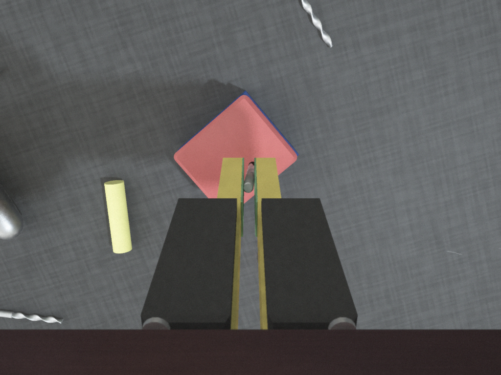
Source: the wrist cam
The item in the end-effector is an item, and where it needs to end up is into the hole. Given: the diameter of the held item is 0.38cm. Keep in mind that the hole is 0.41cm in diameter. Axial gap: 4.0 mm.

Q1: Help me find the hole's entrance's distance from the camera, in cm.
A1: 21.0 cm
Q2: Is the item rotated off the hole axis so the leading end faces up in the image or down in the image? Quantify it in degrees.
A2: 0 degrees
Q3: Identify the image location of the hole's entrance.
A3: (252, 165)
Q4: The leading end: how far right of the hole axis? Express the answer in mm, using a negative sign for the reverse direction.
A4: -0.1
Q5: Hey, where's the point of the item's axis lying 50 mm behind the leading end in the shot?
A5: (248, 186)
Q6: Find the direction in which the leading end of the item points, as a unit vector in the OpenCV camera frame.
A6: [0.03, -0.17, 0.98]
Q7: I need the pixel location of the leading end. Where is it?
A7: (252, 167)
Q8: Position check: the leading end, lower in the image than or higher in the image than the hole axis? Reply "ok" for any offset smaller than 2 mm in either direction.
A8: ok
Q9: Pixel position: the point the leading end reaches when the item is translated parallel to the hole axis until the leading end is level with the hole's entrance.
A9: (252, 165)
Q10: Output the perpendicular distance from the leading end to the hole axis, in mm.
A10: 0.1 mm
